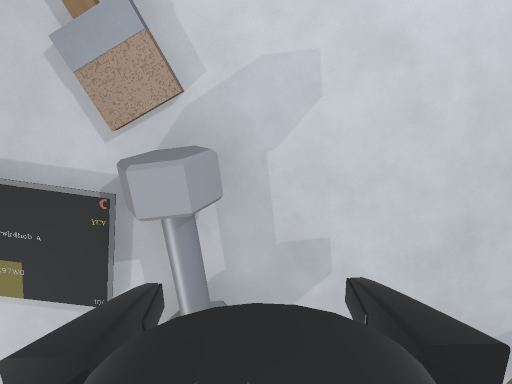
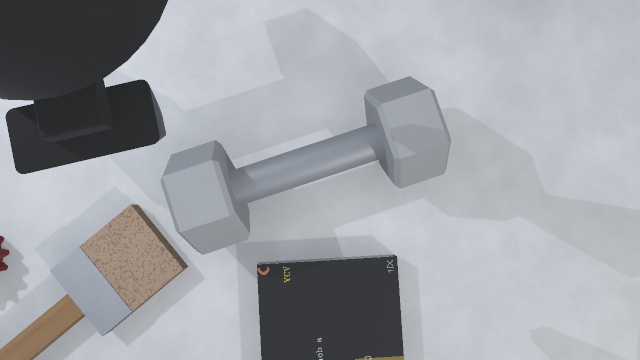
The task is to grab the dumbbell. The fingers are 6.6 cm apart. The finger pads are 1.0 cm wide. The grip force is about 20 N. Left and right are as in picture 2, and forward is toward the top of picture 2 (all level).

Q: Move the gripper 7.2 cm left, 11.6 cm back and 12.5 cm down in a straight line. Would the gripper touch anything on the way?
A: No.
